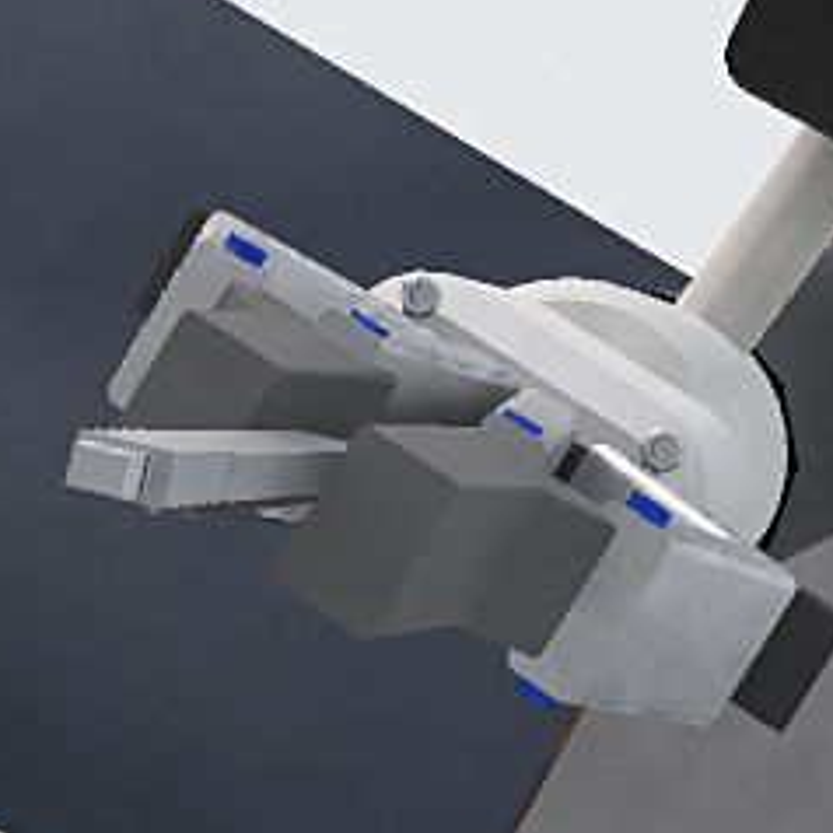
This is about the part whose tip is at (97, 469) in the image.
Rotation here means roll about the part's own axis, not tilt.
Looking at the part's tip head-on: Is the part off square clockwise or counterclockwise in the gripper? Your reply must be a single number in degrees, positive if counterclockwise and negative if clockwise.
19
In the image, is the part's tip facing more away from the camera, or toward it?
toward
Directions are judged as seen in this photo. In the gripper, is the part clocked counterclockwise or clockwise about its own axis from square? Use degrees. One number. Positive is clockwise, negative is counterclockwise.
-19
